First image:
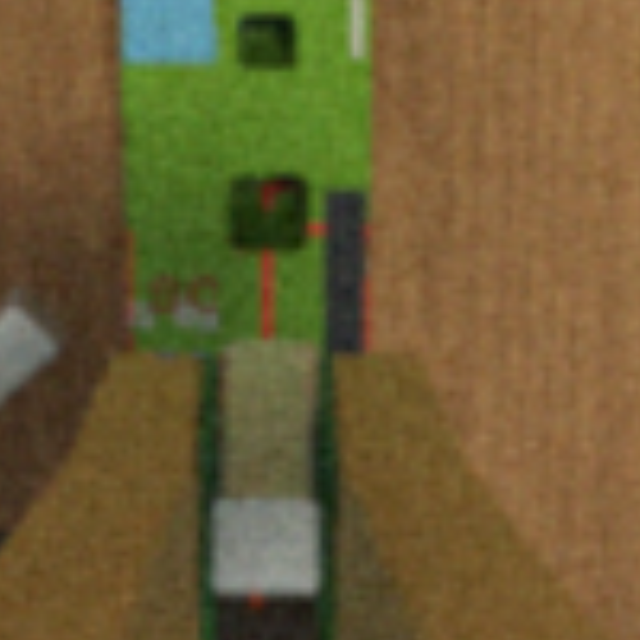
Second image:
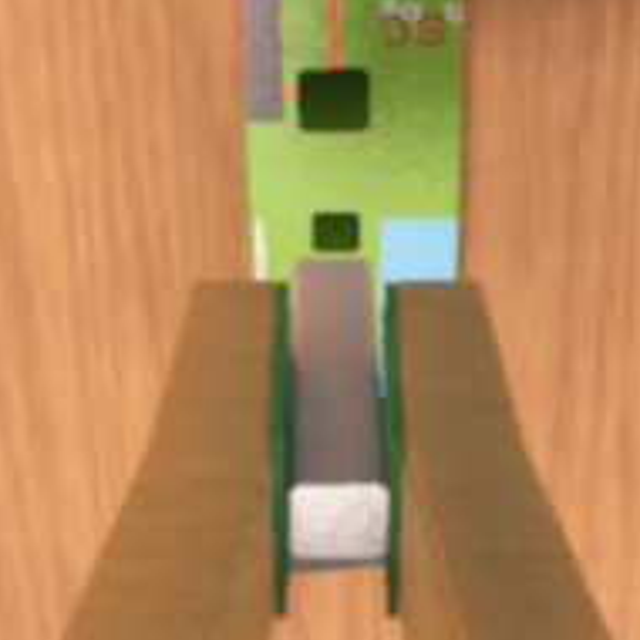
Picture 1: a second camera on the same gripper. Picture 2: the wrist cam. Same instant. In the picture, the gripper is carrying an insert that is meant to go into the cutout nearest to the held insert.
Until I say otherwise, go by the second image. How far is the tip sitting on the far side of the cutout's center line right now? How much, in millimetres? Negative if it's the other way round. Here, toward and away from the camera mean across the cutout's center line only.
-2.5
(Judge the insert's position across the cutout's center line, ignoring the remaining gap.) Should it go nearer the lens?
No
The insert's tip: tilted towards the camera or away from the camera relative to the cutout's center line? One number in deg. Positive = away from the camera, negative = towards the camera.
0
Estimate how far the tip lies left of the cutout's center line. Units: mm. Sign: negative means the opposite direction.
0.4
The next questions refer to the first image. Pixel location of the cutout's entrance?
[268, 213]
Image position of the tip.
[272, 381]
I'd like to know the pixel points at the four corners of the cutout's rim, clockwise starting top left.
[227, 174], [309, 174], [309, 252], [228, 253]
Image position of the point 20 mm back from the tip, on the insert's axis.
[268, 477]
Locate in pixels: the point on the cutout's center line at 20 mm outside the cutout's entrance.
[268, 275]
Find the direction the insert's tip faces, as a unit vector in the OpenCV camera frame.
[0.02, -0.28, 0.96]
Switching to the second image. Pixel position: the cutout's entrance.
[334, 100]
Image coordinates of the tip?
[331, 290]
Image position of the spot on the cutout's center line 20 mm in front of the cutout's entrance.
[334, 193]
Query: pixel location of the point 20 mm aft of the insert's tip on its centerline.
[336, 425]
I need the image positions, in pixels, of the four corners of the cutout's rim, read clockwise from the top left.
[296, 68], [371, 67], [371, 132], [297, 133]
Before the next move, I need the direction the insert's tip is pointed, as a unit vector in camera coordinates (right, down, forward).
[-0.02, -0.55, 0.84]
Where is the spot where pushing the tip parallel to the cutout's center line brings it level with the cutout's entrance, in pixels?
[330, 81]
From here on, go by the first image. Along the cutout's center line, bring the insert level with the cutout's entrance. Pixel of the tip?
[272, 237]
